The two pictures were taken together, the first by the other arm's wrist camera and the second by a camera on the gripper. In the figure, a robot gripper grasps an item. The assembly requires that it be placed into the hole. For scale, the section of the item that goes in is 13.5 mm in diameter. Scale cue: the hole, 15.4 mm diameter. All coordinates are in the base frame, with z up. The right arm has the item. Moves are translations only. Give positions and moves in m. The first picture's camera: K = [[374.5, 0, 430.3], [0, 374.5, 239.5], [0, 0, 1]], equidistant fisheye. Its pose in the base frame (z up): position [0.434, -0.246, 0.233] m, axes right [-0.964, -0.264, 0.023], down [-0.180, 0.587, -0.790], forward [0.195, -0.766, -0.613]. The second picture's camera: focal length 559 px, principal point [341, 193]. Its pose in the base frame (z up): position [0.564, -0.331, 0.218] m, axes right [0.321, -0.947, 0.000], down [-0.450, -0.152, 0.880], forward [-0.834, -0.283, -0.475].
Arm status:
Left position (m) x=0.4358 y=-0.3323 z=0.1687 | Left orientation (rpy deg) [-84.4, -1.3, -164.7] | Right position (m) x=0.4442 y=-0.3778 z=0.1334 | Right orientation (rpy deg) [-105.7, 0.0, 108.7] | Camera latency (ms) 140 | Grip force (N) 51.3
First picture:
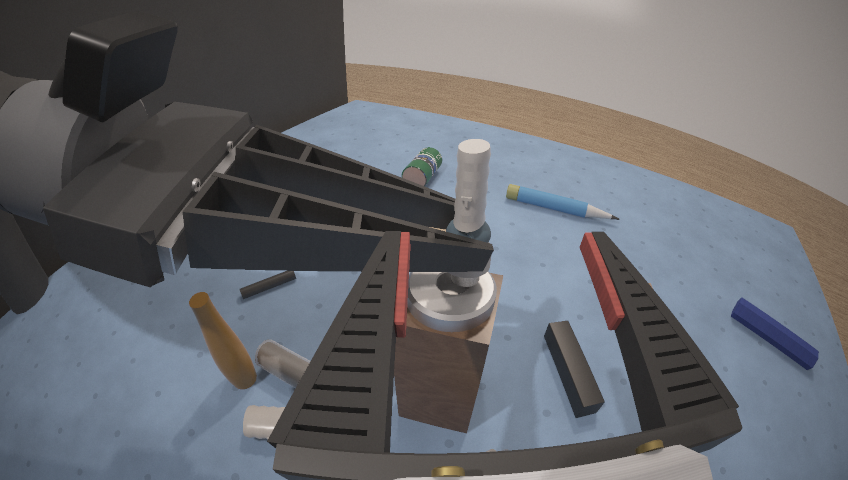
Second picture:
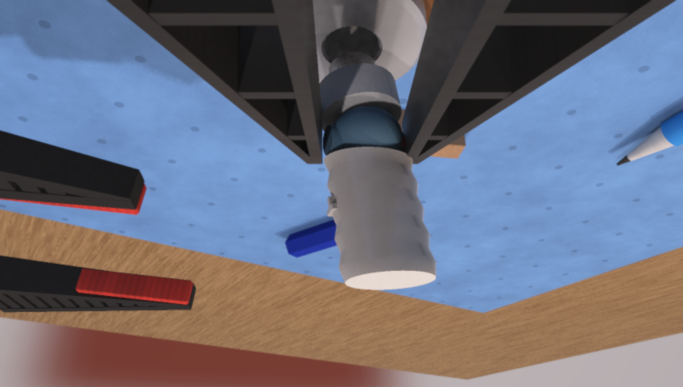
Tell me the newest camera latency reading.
140 ms

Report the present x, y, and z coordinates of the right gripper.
x=0.4442 y=-0.3778 z=0.1334
